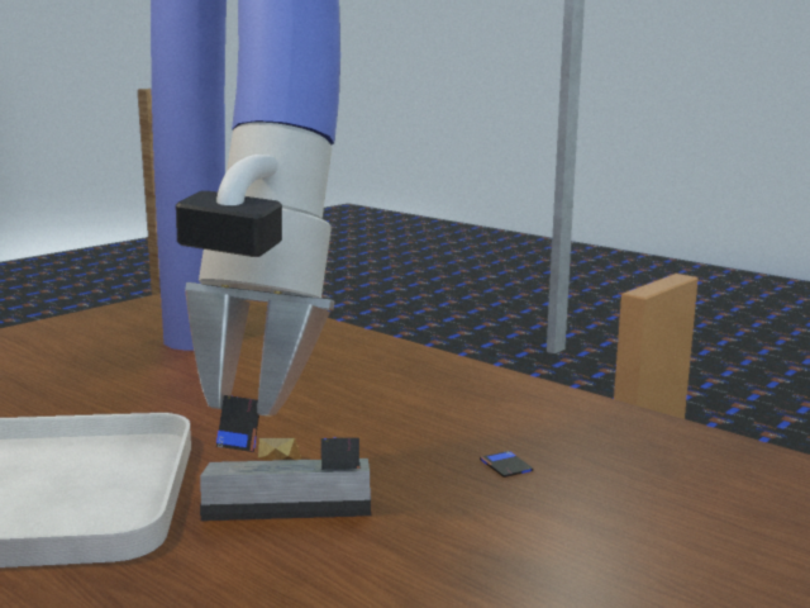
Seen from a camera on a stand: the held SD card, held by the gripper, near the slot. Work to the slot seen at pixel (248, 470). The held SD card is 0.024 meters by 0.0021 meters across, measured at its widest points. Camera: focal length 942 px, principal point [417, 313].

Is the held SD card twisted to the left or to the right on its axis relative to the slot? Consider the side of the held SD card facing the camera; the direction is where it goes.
Left
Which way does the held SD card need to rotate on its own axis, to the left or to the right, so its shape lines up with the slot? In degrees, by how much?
Right, 14°
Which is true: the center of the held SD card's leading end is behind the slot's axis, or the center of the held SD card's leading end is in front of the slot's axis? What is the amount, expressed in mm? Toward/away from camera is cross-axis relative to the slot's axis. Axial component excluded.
Unclear from this view: somewhere between 18.0 mm in front and 2.0 mm in front. I'd look again from closer, or from another side.
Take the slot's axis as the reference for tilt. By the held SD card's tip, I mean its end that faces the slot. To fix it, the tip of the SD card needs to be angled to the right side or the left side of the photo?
It needs to be angled to the right side.
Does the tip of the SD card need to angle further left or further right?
Further right
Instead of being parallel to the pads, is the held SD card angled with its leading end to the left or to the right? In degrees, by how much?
0°
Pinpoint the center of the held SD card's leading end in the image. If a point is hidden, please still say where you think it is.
[234, 449]
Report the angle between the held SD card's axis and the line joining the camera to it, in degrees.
85°
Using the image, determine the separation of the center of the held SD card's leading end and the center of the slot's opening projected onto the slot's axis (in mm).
14.6 mm
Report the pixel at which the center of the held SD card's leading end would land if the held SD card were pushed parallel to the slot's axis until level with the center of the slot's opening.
[235, 472]
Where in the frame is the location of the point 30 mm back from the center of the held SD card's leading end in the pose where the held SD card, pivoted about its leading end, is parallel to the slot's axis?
[234, 400]
